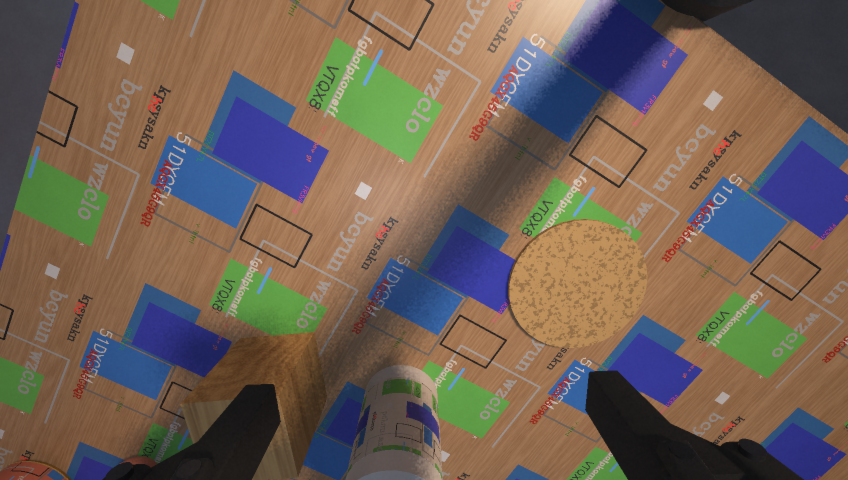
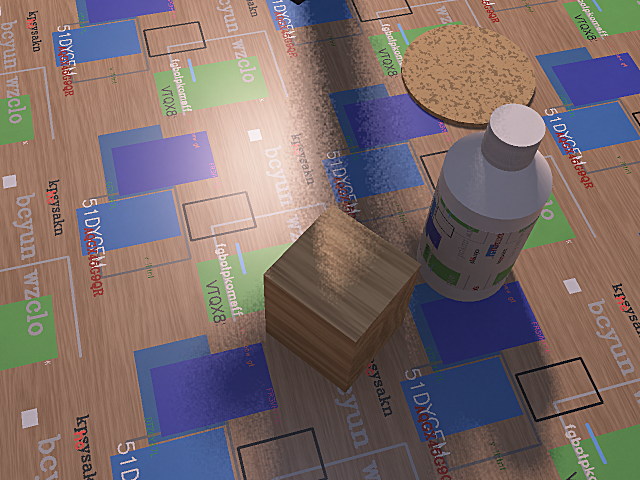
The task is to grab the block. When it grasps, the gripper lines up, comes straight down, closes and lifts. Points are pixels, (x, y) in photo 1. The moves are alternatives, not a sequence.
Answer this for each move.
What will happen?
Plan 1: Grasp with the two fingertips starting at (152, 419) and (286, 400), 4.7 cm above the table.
A finger hits the block on the way in.
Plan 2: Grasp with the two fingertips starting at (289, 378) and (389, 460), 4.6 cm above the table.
A finger hits the bottle on the way in.
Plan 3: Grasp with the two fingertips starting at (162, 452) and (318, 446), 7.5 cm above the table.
The fingers miss it, and close on air.
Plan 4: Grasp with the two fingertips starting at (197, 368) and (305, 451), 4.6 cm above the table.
It's held firmly, and lifts cleanly.
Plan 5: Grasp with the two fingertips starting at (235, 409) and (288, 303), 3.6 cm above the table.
A finger hits the block on the way in.
